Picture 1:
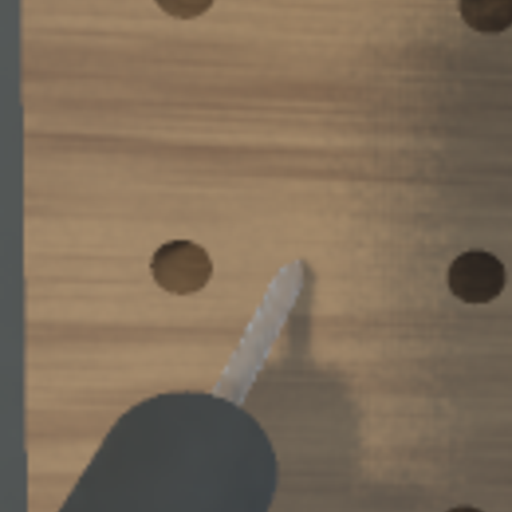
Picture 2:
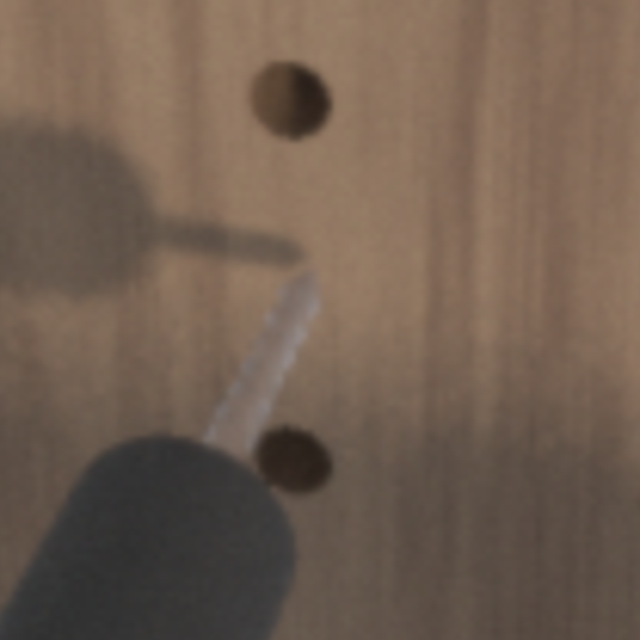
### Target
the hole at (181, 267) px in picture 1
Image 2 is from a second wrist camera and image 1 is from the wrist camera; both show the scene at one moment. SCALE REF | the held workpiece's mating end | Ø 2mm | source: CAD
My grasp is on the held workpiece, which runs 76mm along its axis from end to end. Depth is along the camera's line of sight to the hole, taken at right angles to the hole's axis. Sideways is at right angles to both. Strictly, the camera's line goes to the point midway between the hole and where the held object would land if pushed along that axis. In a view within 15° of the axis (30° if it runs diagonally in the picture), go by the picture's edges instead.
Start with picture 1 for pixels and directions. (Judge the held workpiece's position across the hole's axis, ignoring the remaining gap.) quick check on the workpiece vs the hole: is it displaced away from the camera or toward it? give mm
toward the camera, 4.7 mm
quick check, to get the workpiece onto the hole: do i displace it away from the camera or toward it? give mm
away from the camera, 4.7 mm
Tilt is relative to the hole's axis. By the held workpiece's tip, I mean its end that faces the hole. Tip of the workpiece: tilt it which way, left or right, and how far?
3° to the left
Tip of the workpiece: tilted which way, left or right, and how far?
3° to the right
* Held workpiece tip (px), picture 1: (299, 260)
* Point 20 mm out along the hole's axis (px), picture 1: (99, 416)
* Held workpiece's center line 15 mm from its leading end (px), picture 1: (245, 363)
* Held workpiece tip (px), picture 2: (313, 270)
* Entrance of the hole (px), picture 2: (290, 100)
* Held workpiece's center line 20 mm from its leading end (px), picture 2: (221, 456)
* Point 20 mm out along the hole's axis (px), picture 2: (183, 279)
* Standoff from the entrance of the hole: 1.5 mm
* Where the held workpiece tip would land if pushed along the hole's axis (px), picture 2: (320, 257)
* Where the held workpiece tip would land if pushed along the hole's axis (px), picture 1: (303, 251)
